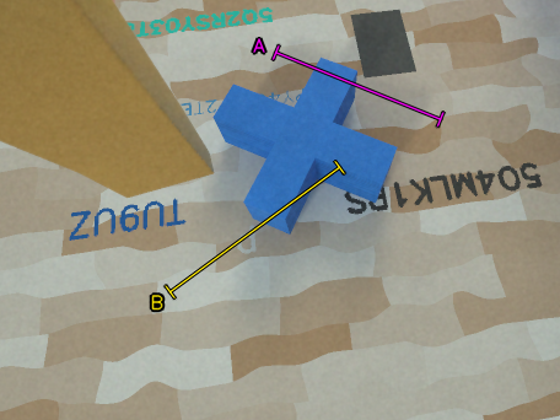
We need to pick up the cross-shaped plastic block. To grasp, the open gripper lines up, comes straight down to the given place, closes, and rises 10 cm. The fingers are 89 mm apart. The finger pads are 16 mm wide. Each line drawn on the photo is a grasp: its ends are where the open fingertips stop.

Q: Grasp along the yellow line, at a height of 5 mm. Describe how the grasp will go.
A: A finger hits the cross-shaped plastic block on the way in.
